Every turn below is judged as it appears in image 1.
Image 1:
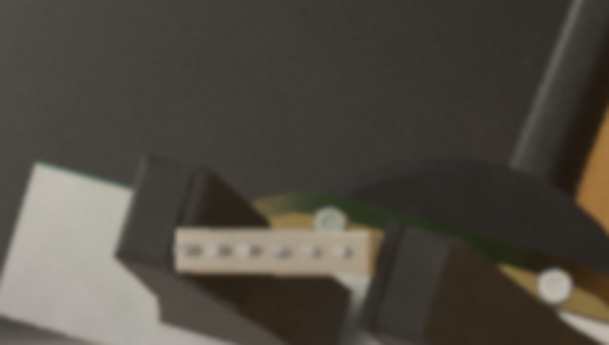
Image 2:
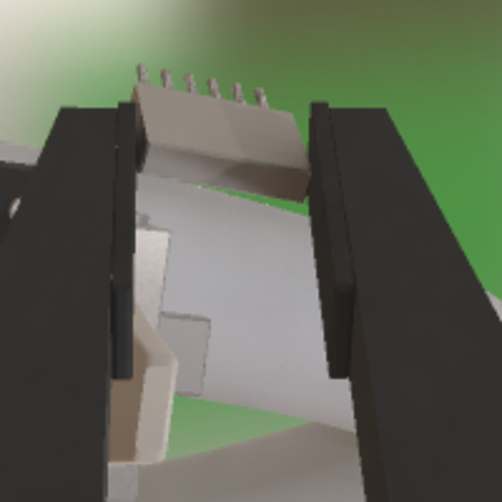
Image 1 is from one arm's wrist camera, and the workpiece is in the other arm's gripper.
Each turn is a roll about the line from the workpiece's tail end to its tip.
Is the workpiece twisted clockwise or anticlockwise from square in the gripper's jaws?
Anticlockwise

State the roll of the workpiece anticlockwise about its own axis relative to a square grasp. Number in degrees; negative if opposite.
15
